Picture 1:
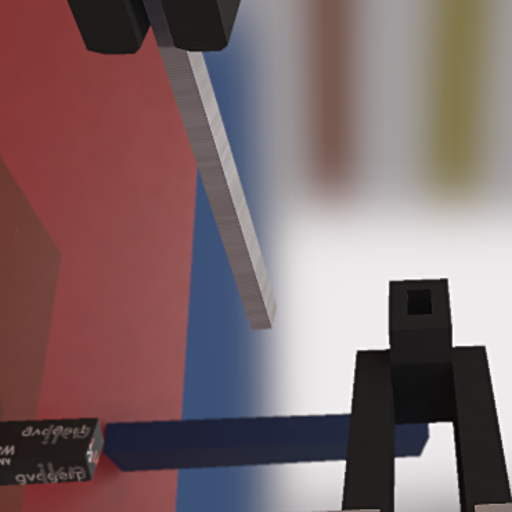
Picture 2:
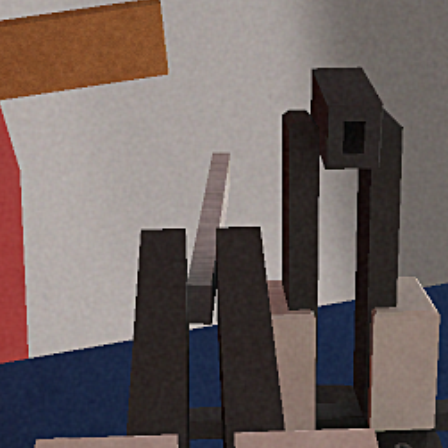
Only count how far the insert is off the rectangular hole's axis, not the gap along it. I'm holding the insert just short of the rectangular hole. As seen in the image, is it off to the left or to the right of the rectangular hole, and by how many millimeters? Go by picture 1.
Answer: To the left, 33 mm
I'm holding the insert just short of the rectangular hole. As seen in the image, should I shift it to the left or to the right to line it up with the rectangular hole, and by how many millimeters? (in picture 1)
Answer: To the right, 33 mm
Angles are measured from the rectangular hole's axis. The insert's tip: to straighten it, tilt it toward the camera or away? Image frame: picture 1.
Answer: Away, by 4°.
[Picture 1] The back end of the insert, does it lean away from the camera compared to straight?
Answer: Yes
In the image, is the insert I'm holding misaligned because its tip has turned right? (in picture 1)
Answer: Yes
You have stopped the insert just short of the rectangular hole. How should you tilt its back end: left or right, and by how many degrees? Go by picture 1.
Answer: Right, 4°
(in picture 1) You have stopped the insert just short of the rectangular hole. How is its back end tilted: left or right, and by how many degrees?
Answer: Left, 4°
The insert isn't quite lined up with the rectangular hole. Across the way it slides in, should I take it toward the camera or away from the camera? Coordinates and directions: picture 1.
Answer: away
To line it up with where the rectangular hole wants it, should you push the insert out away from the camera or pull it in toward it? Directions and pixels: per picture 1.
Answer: Push out
